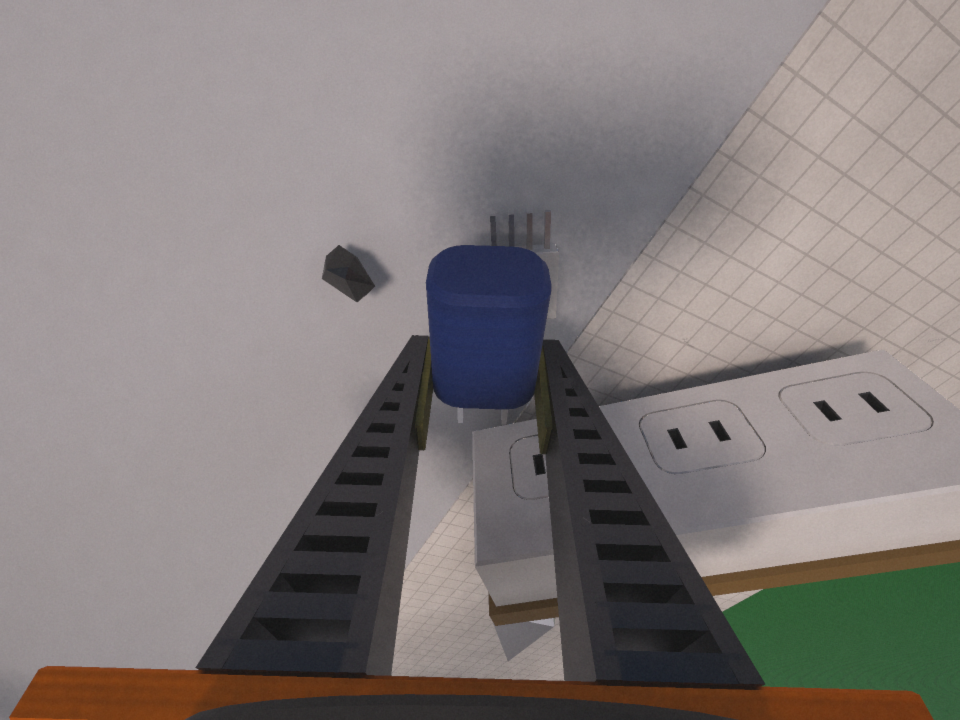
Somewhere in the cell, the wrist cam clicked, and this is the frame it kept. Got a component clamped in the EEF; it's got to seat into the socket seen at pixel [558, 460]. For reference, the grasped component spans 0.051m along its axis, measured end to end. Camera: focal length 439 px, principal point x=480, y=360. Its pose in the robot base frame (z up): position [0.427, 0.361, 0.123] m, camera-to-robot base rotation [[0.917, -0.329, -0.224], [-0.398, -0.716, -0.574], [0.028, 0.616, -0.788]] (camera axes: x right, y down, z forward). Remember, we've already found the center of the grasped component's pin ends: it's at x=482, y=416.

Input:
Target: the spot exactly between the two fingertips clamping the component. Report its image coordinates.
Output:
x=484, y=351
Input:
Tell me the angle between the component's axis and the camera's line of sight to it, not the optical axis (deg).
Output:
39
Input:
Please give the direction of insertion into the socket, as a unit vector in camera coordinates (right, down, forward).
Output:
[0.25, 0.76, 0.60]
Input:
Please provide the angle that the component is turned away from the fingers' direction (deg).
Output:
90
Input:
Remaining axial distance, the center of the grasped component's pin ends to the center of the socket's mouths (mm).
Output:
24.7 mm
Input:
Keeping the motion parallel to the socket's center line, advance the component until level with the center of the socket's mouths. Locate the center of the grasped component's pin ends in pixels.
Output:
x=500, y=466
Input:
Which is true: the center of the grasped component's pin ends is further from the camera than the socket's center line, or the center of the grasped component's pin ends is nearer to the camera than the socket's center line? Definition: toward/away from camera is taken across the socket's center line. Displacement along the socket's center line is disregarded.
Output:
Further
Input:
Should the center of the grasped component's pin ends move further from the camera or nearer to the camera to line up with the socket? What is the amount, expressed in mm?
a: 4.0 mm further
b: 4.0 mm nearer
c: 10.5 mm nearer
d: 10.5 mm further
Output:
b
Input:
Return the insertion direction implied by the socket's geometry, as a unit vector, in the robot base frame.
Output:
[-0.15, -0.99, 0.00]
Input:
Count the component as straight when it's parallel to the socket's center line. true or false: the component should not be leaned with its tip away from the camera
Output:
true
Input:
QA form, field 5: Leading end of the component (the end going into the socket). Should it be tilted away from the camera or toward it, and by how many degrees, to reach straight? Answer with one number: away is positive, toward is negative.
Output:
-8°
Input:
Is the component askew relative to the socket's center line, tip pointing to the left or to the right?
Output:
Left
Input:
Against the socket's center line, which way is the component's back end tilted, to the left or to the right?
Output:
Right
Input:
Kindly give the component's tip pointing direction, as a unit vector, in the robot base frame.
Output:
[-0.42, -0.90, -0.10]
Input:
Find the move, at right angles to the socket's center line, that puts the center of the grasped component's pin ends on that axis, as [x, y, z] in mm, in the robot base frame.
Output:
[18.8, -2.9, 1.8]
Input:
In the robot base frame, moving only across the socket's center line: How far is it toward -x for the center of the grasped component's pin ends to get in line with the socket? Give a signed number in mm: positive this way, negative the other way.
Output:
-18.8
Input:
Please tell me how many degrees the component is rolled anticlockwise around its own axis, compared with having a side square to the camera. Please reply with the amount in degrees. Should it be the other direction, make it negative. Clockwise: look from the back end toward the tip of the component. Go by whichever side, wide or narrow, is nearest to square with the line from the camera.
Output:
+1
